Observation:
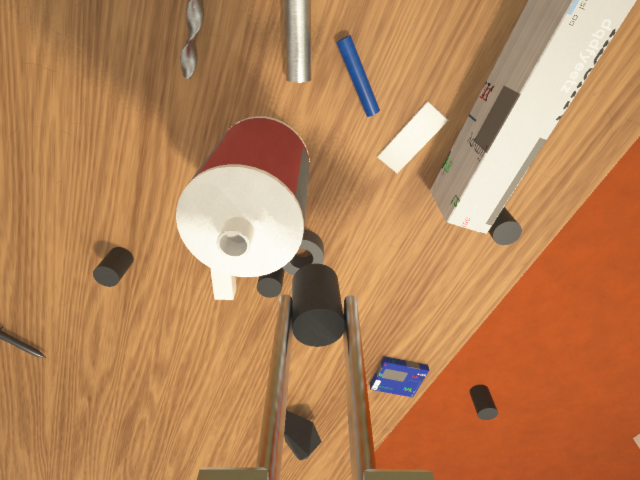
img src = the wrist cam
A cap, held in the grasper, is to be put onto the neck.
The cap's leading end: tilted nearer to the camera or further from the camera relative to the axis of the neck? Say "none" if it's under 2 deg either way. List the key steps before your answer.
Leading end at [315, 281]
20 mm back along its center line: [317, 316]
If it were straight, that would be at [313, 316]
The difference has a component of 0.0 px further from the camera
At about 2.1 px/mm, that's 0.0 / 2.1 = 0.0 mm
Its back end leans asin(0.0 / 20) = 0° that way
Final answer: none
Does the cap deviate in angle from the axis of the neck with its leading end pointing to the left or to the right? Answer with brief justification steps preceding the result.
Leading end at [315, 281]
20 mm back along its center line: [317, 316]
If it were straight, that would be at [313, 316]
The difference has a component of 4.1 px to the right
At about 2.76 px/mm, that's 4.1 / 2.76 = 1.5 mm
Its back end leans asin(1.5 / 20) = 4° that way, so its leading end points to the left
Final answer: Left
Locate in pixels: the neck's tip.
[233, 245]
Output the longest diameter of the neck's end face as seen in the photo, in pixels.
34 px
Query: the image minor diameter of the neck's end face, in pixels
28 px
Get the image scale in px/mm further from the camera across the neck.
1.8
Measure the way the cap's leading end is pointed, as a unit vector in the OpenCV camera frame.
[-0.06, -0.54, 0.84]
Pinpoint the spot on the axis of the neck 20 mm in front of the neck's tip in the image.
[223, 271]
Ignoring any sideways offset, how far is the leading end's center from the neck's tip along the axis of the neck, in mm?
22.9 mm
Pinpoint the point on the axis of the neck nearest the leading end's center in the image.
[221, 276]
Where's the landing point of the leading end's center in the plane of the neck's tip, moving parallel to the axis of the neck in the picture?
[316, 250]
